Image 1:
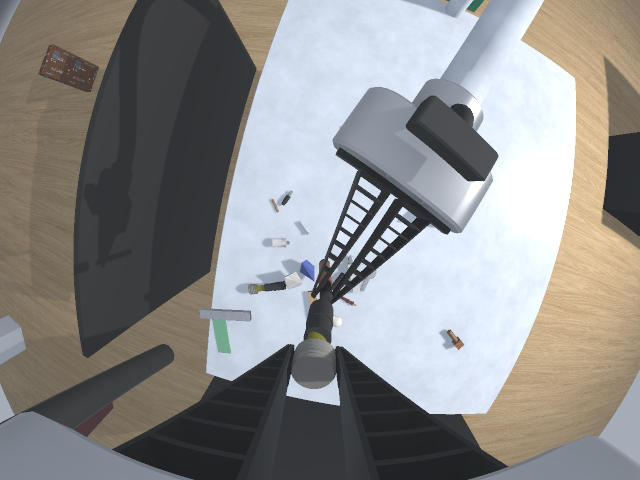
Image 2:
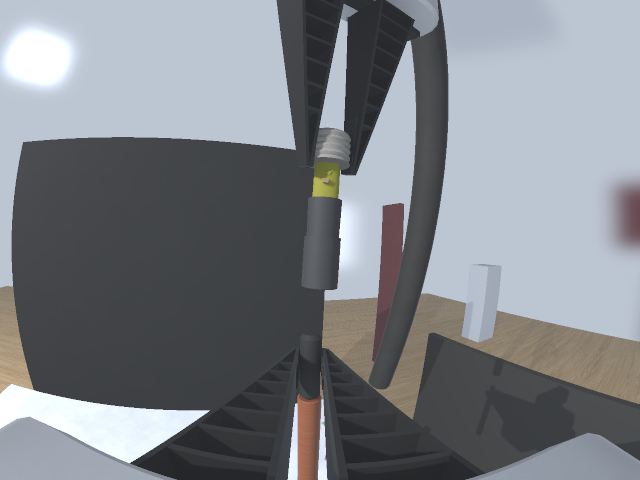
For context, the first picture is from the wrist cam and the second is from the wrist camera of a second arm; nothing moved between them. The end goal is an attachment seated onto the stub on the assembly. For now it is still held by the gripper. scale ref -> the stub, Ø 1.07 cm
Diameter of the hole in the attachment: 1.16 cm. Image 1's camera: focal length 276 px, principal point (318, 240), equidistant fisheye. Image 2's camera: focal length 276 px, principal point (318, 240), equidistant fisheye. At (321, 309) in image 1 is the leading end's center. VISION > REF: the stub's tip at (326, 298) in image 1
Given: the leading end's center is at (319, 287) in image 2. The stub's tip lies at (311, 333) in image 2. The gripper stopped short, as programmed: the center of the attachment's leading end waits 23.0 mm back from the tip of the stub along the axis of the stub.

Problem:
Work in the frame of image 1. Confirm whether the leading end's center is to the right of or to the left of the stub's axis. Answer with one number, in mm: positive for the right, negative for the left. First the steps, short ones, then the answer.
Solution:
Leading end at (321, 309), stub at (326, 298)
Gap along the axis ≈ 23.0 mm
Pushed straight on, it lands at (321, 298)
Its miss has a component of 4.7 px to the left
Scale that way ≈ 1.24 px/mm
Offset = 4.7 / 1.24 = 3.8 mm
Final answer: -3.8
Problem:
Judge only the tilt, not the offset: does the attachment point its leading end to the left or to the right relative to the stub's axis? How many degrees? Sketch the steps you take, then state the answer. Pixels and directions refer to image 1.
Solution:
Leading end at (321, 309)
50 mm back along its center line: (316, 345)
If it were straight, that would be at (321, 345)
The difference has a component of 4.7 px to the left
At about 1.79 px/mm, that's 4.7 / 1.79 = 2.6 mm
Its tail end leans asin(2.6 / 50) = 3° that way, so its leading end points to the right
Final answer: right, 3°
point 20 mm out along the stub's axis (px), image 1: (326, 308)
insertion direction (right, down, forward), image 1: [0.01, -0.16, 0.99]
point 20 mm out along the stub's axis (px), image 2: (312, 293)
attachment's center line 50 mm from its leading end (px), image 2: (326, 184)
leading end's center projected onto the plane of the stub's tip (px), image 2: (317, 332)
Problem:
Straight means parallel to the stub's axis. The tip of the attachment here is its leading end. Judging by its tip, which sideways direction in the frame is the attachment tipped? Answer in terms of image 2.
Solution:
Left
